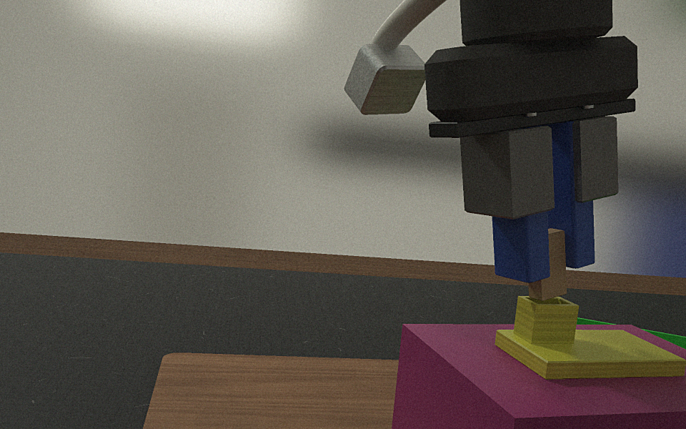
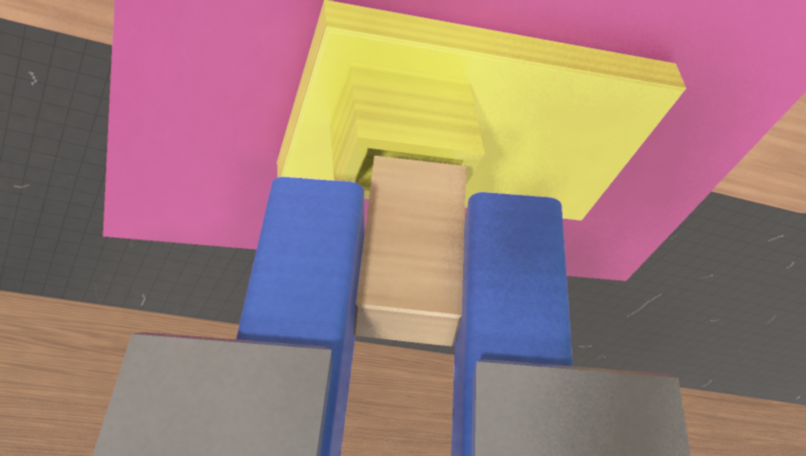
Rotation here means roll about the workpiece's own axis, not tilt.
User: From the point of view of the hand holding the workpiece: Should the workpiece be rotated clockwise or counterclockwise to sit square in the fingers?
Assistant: Counterclockwise
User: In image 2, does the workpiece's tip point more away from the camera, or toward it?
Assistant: Away
